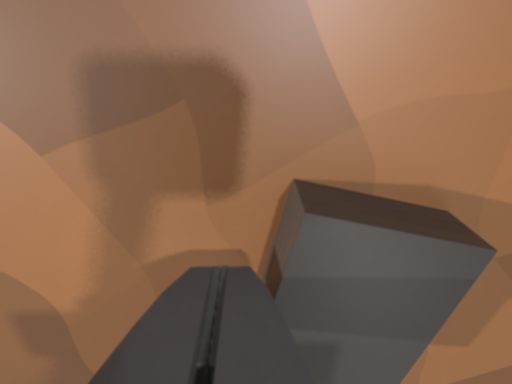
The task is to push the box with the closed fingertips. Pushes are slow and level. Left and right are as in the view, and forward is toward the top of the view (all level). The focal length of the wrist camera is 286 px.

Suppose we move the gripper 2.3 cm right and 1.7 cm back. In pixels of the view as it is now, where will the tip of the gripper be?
[288, 316]

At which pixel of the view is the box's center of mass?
[346, 294]

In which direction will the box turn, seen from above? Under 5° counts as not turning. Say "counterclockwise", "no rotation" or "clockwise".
counterclockwise

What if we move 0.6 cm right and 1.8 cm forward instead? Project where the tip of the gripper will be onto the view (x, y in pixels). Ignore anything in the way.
[237, 234]

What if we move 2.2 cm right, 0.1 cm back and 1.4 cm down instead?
[284, 255]
